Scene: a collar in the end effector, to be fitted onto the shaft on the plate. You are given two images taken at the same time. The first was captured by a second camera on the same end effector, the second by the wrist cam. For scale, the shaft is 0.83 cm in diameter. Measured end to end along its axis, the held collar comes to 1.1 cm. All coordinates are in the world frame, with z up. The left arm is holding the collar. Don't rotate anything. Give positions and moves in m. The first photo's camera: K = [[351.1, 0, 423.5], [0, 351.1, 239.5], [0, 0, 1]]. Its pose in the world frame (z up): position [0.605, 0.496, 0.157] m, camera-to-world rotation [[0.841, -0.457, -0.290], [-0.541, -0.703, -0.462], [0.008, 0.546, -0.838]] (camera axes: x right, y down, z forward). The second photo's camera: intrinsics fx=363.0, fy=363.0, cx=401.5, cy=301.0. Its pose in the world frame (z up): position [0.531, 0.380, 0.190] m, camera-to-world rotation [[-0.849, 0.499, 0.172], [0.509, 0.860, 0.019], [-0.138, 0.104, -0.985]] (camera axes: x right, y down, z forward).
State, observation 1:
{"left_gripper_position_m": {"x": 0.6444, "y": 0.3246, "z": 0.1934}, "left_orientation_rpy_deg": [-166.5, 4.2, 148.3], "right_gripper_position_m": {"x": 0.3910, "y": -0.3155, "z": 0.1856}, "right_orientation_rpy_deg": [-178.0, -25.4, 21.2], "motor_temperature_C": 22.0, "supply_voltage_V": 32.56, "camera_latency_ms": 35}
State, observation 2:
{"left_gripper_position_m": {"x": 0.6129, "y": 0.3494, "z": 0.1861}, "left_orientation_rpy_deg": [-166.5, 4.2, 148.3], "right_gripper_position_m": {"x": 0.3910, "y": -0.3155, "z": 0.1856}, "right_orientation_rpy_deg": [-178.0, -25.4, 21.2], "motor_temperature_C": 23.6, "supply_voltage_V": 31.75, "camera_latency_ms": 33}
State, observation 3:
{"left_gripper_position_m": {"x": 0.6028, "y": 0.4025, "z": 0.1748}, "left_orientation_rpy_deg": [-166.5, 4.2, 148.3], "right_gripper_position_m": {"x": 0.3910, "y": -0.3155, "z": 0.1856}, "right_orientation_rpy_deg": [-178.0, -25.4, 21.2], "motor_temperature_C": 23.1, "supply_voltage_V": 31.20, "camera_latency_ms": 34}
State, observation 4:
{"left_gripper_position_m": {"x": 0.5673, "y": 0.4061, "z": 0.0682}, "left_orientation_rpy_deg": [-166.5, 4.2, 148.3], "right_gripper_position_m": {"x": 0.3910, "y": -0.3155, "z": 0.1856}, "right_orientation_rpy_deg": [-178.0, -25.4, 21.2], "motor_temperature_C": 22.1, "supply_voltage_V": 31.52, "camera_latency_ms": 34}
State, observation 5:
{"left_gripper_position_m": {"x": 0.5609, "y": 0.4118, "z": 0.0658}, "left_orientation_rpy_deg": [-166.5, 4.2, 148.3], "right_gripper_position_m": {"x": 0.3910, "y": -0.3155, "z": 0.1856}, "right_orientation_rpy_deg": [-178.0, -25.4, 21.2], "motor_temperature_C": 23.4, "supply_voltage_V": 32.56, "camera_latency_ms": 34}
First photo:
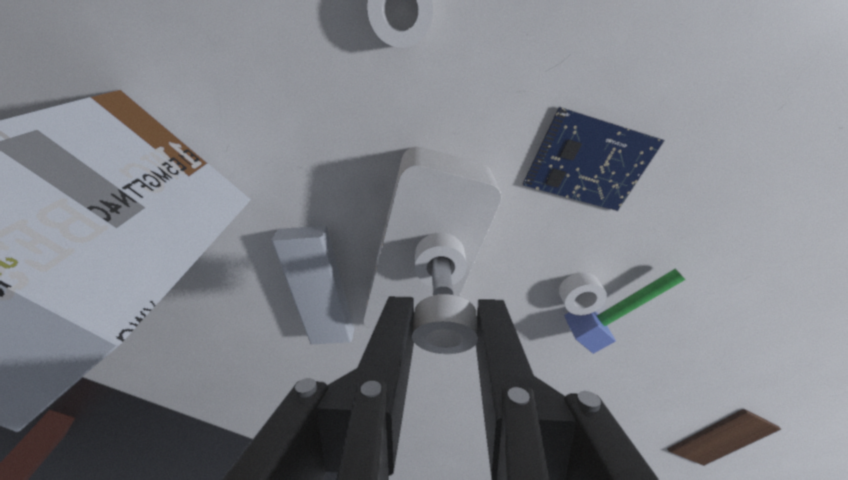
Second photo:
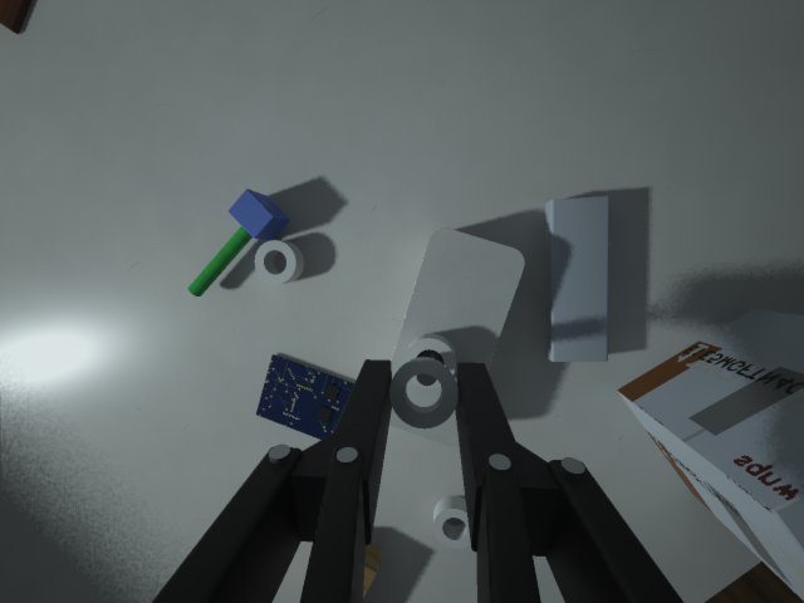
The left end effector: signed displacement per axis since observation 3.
{"x": -0.0419, "y": 0.0093, "z": -0.1090}
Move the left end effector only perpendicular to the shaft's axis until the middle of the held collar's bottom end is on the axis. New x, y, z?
{"x": 0.5600, "y": 0.4107, "z": 0.0658}
